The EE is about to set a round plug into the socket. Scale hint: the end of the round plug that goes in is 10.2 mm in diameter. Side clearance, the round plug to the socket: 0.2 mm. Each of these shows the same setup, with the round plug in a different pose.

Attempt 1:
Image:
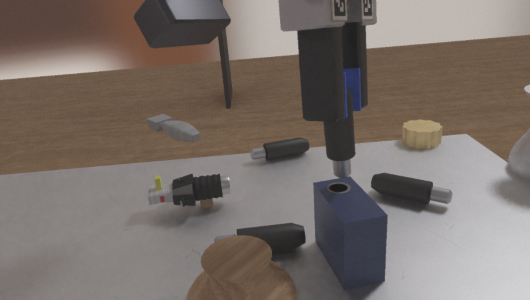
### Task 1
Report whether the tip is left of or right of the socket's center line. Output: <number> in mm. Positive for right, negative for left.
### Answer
2

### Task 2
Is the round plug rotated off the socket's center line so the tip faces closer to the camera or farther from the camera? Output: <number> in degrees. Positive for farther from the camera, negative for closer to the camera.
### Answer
6

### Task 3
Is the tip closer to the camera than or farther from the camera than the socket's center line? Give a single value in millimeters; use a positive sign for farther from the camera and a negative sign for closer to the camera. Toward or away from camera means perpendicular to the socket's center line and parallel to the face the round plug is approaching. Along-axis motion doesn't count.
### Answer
5

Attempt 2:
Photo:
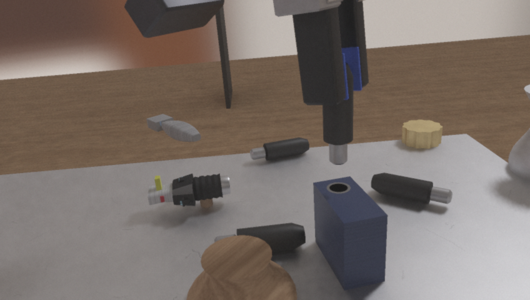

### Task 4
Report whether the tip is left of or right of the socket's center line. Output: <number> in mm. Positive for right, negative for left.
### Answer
0

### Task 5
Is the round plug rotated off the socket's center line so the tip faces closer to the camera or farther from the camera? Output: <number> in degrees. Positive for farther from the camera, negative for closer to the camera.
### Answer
0

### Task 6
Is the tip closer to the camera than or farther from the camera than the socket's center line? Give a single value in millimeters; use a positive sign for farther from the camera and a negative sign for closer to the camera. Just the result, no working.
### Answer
0

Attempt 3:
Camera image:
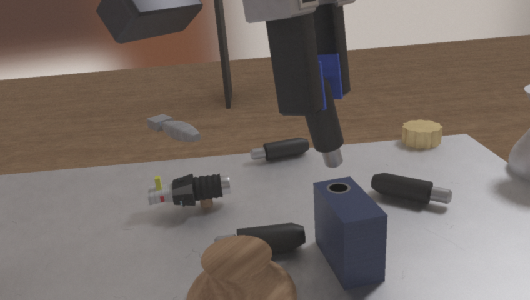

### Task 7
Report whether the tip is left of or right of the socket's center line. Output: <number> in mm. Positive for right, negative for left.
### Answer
-2

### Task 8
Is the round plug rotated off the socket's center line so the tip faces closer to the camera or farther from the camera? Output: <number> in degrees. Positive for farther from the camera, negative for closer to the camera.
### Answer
12

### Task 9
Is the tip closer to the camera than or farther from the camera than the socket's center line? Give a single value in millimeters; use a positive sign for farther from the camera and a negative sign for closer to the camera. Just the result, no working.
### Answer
-4

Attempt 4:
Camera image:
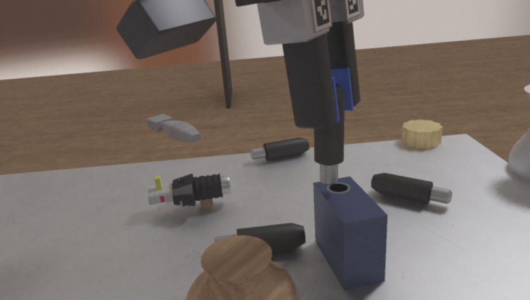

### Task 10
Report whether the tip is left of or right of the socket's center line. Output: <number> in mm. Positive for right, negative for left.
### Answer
-5

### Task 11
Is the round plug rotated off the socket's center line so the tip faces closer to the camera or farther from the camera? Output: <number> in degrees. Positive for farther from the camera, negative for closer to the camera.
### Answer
-2

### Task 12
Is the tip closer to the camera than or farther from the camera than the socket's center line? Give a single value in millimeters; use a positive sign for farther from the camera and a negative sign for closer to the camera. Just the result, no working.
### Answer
-5

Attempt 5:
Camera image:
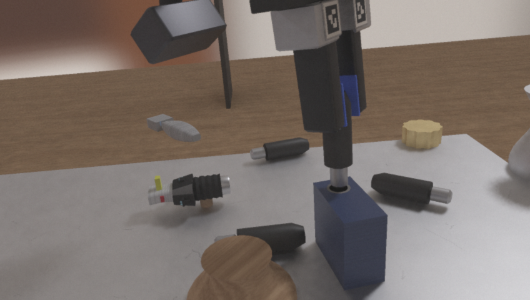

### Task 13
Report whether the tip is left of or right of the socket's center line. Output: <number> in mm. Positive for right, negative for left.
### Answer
0

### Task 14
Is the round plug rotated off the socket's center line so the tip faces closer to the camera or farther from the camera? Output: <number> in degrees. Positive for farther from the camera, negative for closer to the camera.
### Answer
-3

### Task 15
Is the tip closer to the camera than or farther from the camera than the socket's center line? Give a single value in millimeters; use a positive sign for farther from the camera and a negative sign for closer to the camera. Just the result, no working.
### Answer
1

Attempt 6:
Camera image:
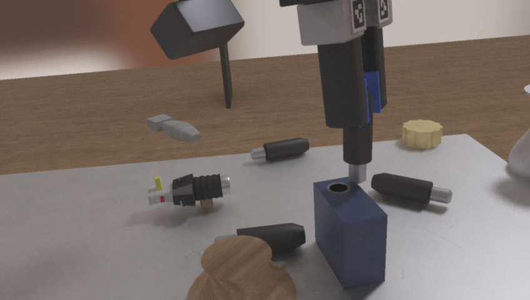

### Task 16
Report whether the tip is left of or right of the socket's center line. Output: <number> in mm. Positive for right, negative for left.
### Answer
11

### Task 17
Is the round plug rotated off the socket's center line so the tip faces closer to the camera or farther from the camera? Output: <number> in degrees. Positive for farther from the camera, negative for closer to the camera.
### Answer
0

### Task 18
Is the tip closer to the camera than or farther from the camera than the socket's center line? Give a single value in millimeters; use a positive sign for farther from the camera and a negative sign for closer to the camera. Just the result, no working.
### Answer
6

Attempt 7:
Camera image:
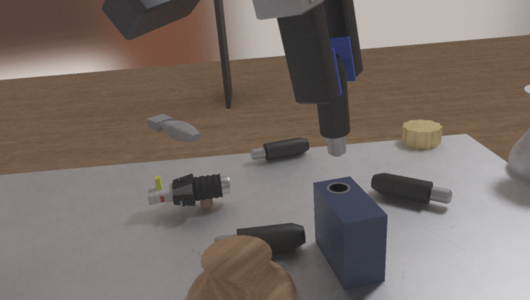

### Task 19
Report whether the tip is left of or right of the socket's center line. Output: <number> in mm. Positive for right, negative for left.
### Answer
-1

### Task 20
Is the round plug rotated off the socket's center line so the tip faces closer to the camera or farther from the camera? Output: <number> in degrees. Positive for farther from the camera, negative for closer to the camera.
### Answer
8

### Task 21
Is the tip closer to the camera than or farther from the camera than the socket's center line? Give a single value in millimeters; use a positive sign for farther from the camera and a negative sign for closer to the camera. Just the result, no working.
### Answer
-1

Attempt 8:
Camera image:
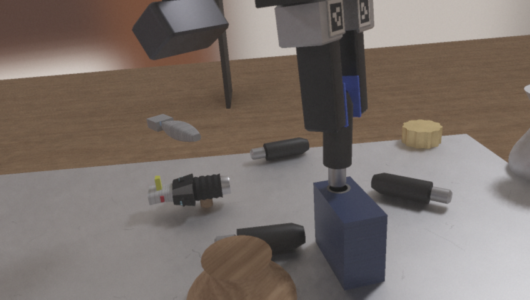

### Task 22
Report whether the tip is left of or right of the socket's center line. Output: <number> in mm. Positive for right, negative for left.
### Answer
-1

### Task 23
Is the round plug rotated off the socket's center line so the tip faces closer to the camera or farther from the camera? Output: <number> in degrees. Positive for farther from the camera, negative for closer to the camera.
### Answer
-1

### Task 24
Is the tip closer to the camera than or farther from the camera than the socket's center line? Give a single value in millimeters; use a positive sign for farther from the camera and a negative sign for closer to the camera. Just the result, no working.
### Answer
1
